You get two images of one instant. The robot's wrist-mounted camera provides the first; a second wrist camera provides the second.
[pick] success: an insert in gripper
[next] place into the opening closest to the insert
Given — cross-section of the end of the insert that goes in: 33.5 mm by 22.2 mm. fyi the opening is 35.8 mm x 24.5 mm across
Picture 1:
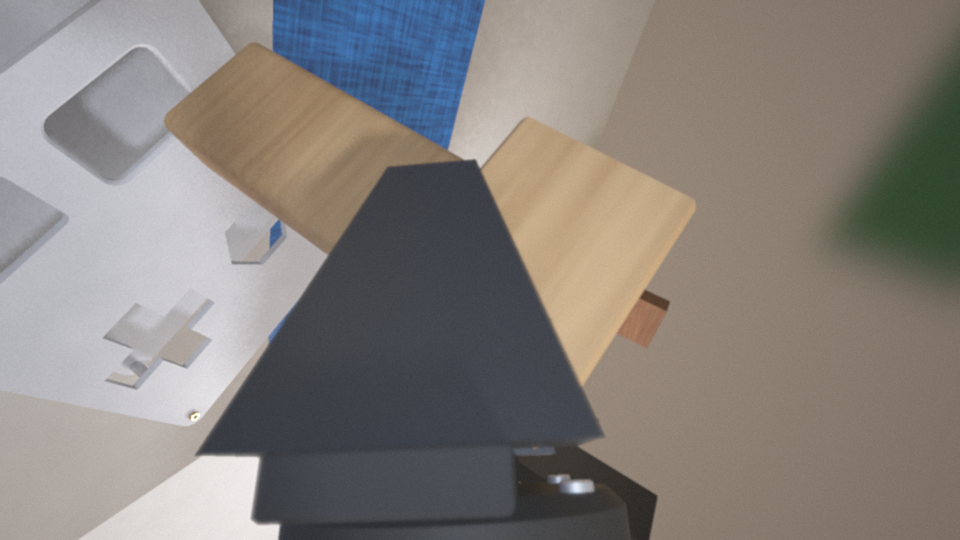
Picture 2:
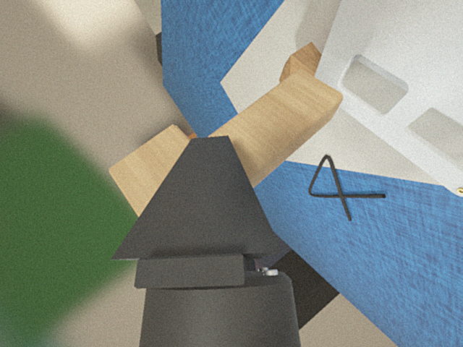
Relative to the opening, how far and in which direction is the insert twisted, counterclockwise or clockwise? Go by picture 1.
It's twisted 2° counterclockwise.
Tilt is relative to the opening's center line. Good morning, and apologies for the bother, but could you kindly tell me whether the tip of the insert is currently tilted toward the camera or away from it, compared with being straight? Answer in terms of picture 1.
Toward
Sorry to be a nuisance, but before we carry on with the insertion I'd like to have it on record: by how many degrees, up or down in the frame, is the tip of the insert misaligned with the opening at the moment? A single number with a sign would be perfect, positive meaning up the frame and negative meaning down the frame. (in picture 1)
+6°
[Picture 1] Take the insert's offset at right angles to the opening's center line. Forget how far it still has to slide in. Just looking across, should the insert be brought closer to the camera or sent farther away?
closer
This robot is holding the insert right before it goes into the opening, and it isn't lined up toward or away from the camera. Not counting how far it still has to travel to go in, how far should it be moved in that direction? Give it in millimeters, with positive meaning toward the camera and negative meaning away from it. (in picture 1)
+5.5 mm
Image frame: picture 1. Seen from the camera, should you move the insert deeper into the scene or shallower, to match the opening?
Shallower
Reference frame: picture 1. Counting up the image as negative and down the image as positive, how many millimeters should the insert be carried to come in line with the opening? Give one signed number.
+15.6 mm
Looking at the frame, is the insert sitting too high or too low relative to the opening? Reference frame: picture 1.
Too high
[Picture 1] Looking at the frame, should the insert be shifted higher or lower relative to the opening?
Lower
